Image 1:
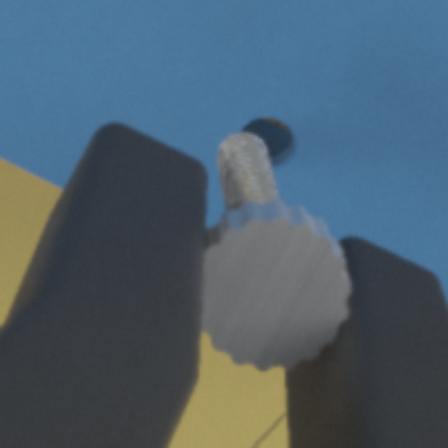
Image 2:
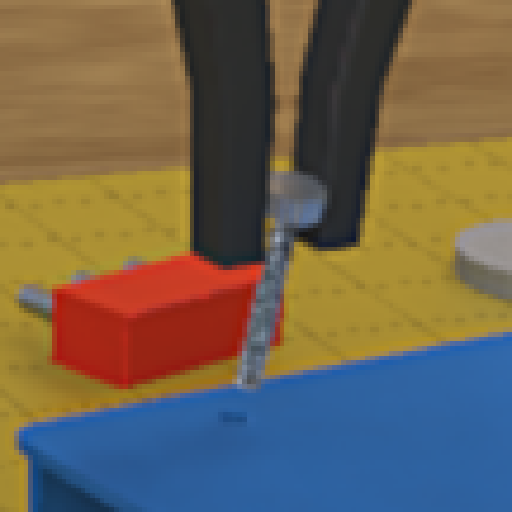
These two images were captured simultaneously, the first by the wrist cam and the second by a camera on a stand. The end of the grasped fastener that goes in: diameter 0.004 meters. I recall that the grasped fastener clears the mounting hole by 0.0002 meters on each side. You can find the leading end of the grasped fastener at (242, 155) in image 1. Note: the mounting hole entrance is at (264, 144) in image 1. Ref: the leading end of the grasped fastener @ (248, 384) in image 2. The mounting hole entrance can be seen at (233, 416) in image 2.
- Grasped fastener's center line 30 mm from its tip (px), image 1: (267, 277)
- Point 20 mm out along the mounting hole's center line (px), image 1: (262, 270)
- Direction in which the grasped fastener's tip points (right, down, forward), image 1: [-0.07, -0.12, 0.99]
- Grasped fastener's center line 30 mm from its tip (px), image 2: (289, 206)
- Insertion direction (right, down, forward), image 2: [-0.07, 0.94, 0.34]
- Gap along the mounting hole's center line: 5 mm
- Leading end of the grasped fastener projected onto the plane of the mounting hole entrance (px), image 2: (246, 415)
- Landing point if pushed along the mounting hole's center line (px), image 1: (243, 129)
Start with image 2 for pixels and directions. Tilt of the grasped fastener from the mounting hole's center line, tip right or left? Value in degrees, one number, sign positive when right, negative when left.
-9
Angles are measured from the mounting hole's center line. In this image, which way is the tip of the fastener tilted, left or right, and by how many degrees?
Left, 9 degrees
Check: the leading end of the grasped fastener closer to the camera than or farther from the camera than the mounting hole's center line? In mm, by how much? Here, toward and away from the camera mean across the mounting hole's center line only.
Farther, 1 mm
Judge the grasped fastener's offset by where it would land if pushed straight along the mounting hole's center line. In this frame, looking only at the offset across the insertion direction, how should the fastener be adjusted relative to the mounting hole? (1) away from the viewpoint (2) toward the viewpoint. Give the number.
2
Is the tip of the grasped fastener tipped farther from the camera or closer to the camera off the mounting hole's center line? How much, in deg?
Farther, 9°
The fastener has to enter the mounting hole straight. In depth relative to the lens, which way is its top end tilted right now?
Toward the lens
